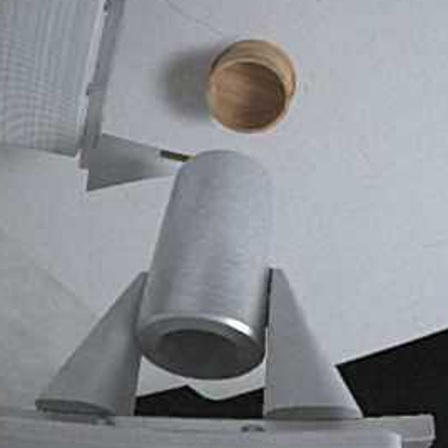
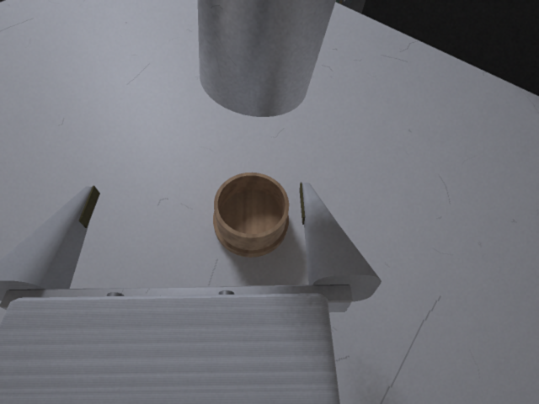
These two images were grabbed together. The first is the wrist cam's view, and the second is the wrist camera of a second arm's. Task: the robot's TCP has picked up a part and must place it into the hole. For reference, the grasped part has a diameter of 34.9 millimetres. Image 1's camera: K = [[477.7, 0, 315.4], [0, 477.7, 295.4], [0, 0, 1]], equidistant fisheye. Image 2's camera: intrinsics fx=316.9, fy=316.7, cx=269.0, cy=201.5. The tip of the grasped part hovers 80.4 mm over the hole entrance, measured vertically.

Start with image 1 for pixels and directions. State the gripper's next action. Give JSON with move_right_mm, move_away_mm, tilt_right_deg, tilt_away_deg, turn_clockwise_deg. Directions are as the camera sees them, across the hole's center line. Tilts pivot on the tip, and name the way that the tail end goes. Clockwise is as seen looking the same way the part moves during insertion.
{"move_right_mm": -0.5, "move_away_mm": 0.4, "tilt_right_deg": -2, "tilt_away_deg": -6, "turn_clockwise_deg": 0}
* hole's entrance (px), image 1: [248, 96]
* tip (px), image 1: [224, 190]
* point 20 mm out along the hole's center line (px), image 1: [243, 114]
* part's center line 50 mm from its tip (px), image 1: [204, 312]
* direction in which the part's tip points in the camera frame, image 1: [-0.01, -0.80, 0.60]
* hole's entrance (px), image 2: [251, 203]
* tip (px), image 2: [254, 78]
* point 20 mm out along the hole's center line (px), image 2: [252, 182]
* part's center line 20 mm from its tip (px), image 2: [263, 15]
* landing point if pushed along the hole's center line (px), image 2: [251, 202]
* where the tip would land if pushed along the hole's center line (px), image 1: [249, 96]
